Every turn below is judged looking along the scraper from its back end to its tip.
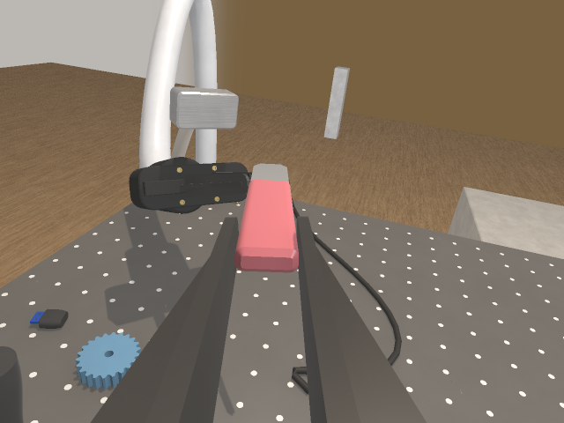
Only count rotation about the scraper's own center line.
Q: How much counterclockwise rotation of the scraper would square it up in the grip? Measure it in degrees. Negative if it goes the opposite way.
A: +3.0
